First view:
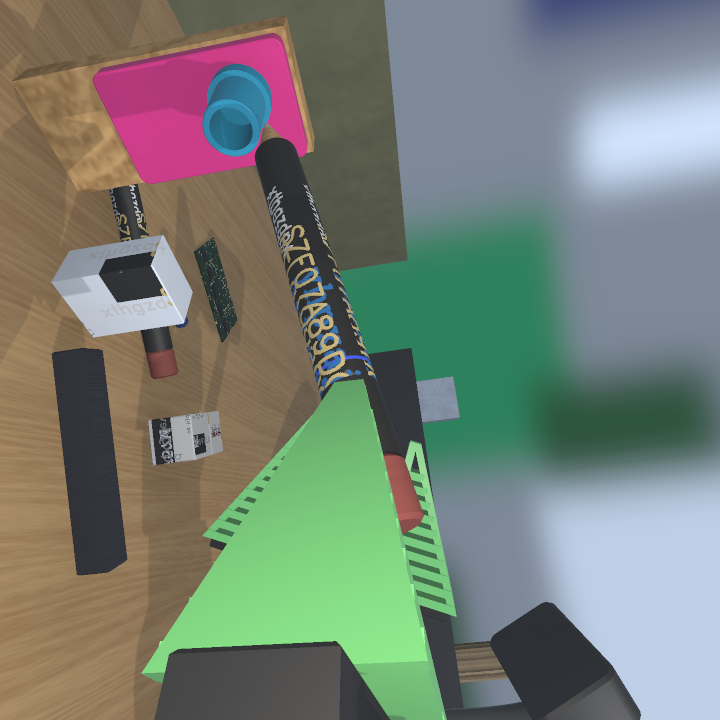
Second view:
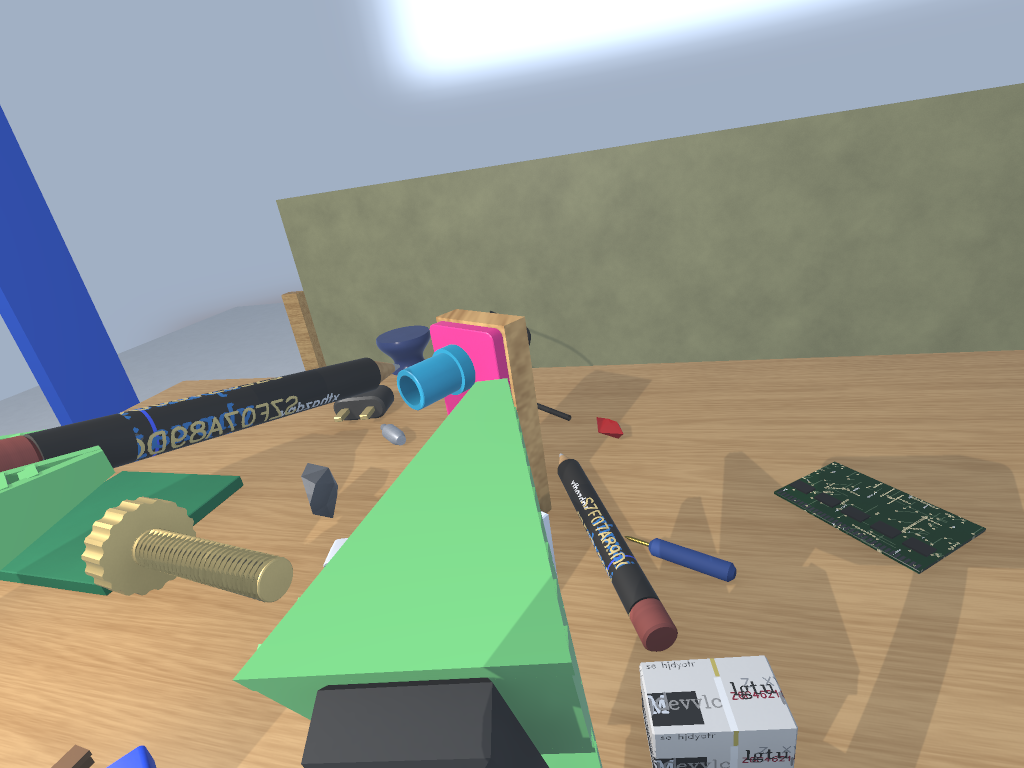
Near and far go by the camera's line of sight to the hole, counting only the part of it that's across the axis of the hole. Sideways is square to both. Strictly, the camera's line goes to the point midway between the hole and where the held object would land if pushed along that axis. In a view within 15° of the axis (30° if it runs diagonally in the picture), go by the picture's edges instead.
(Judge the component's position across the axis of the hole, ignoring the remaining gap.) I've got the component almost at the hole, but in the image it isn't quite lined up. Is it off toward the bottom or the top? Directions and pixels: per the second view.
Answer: top
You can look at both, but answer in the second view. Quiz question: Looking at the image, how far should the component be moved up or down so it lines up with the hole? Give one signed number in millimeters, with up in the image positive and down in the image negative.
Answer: -12 mm
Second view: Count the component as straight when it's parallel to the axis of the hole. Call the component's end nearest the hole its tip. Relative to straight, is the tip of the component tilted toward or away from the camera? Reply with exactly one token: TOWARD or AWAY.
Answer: AWAY
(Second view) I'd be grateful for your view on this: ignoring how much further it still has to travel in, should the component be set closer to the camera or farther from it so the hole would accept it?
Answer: farther
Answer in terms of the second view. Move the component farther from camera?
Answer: Yes
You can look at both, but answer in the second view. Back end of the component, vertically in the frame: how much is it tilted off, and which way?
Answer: 5.8°, up
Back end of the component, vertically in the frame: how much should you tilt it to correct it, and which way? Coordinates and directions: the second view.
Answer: 5.8°, down
